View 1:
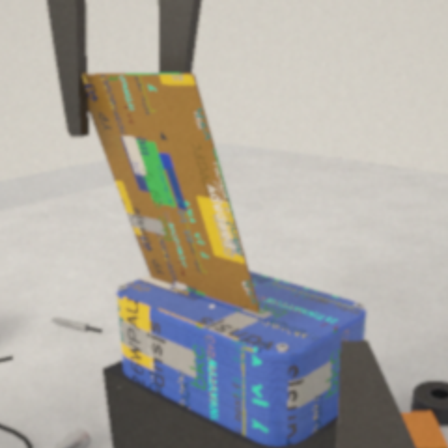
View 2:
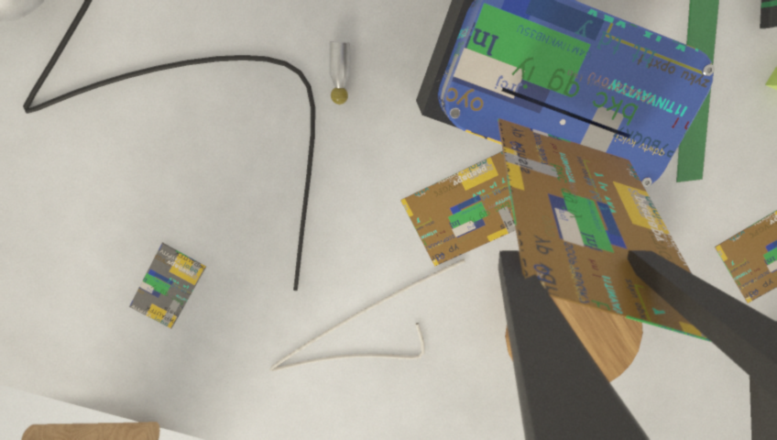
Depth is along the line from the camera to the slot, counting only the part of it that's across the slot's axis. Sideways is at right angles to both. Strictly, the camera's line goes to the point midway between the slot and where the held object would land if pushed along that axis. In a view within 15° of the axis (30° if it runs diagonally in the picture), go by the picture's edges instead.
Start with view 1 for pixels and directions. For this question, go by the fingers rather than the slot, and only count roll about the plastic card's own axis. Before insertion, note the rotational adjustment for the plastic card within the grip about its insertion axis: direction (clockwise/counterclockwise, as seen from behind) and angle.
Counterclockwise, 16.1°
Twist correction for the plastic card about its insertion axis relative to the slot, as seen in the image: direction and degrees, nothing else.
clockwise 2.0°
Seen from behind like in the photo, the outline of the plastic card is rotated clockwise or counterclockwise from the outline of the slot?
counterclockwise
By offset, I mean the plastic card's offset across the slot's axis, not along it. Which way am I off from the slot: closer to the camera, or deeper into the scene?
Closer to the camera.
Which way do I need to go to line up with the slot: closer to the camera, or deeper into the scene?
Deeper into the scene.
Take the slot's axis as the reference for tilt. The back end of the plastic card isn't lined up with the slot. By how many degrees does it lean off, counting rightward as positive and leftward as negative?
-13.2°
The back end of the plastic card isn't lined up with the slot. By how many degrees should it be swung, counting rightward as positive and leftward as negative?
+13.2°
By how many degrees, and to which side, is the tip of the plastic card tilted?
13.2° to the right
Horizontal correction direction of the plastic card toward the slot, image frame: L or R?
R
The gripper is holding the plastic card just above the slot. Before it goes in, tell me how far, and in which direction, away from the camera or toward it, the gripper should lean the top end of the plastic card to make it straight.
15.6 degrees, away from the camera
